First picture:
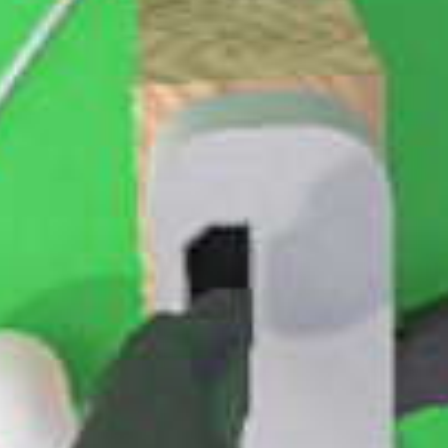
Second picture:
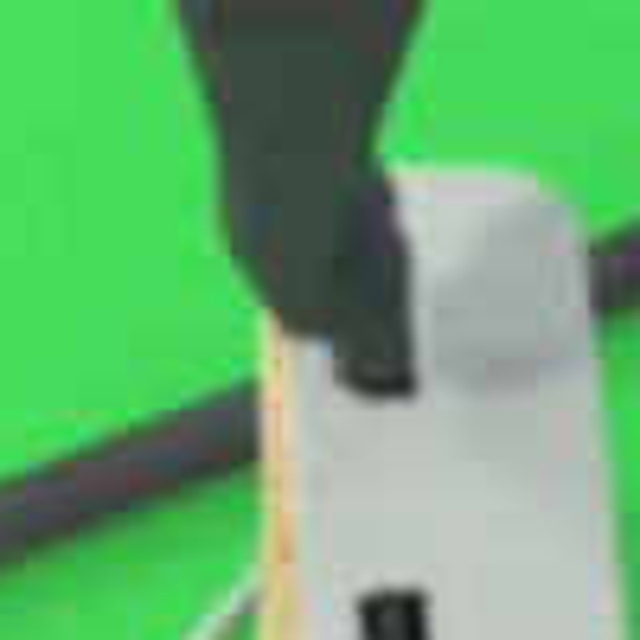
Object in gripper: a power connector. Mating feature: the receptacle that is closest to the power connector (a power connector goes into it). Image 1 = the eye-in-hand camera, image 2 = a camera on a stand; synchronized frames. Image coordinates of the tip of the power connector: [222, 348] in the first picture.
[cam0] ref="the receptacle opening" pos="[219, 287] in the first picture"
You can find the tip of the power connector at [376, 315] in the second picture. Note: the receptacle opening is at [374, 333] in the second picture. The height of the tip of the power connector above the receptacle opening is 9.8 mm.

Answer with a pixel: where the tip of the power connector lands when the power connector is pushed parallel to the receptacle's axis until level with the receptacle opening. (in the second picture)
[374, 364]
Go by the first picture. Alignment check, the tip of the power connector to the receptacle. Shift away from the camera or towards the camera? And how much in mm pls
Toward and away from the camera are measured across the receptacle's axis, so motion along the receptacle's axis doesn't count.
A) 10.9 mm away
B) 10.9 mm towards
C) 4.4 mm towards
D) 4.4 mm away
C
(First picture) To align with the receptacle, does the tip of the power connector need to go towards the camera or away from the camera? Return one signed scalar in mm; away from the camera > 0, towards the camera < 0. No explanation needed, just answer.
-4.4
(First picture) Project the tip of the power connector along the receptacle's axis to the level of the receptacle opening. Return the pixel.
[218, 315]
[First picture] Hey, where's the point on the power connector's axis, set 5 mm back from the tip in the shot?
[209, 365]
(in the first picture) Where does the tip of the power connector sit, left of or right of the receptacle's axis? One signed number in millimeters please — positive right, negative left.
-0.5
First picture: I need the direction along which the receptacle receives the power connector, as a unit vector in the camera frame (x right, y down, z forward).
[0.00, -0.26, 0.97]
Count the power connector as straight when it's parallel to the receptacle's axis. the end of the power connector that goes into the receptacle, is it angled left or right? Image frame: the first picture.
right
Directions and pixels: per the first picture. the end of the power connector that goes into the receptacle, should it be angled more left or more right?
left
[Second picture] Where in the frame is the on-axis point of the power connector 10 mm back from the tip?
[345, 268]
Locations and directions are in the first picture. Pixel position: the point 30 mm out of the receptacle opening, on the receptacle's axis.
[230, 395]
